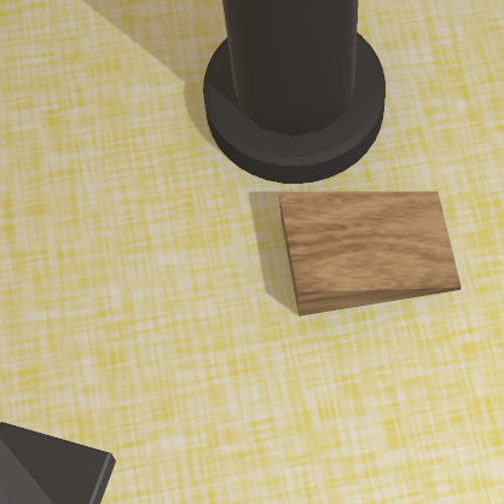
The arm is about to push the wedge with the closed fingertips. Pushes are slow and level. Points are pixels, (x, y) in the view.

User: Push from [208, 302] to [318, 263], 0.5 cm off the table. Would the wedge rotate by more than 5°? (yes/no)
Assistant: no
